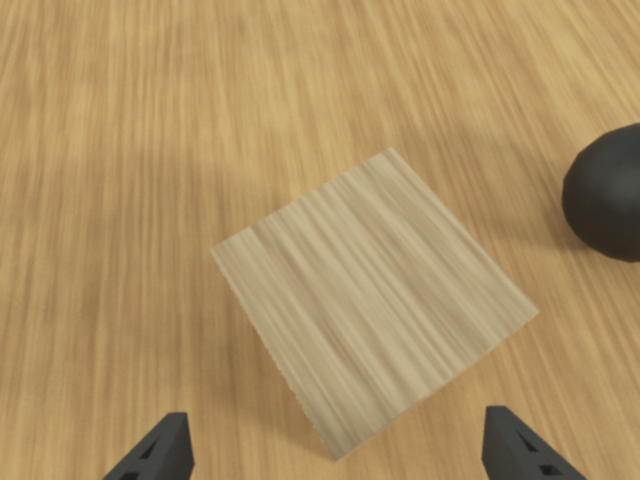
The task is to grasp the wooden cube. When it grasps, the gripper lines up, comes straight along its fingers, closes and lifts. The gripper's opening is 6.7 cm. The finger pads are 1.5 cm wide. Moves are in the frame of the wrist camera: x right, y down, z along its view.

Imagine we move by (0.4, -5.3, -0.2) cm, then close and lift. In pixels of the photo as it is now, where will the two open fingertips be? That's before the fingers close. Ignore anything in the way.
(208, 209) and (506, 200)

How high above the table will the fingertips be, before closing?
7.5 cm

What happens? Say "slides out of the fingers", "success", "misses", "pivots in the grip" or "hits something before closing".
misses
